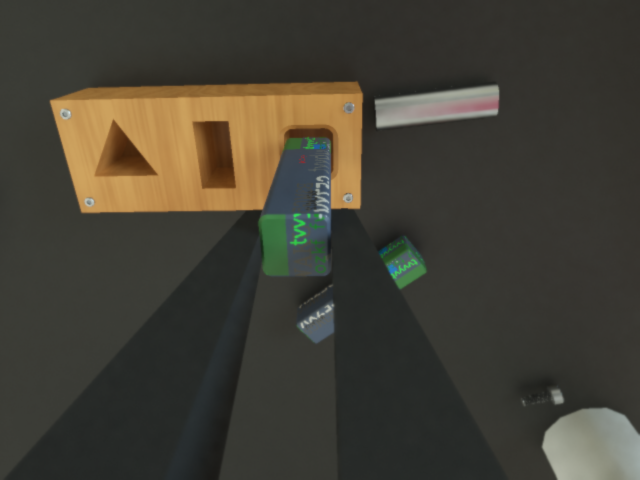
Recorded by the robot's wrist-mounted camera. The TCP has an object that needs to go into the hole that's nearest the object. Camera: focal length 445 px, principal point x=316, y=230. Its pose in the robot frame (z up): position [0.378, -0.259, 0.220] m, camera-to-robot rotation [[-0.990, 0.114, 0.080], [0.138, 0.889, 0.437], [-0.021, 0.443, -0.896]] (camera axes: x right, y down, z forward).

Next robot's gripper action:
It's lined up and straight, so slide it straight in.
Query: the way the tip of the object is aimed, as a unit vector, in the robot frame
[-0.01, 0.00, -1.00]
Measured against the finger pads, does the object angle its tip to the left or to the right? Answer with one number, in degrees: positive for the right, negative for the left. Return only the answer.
1
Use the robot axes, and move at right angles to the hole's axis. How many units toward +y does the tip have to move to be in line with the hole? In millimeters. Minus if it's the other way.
-0.2
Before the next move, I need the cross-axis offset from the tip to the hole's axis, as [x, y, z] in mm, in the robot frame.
[0.1, -0.2, 0.0]
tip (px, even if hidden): x=308, y=159
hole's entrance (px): x=308, y=154
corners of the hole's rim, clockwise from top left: x=282, y=130, x=333, y=129, x=333, y=177, x=285, y=178
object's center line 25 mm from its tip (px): x=305, y=179
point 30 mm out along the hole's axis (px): x=305, y=177
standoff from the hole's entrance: 6.3 mm
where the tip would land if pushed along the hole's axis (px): x=309, y=154
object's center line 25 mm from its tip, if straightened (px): x=306, y=179
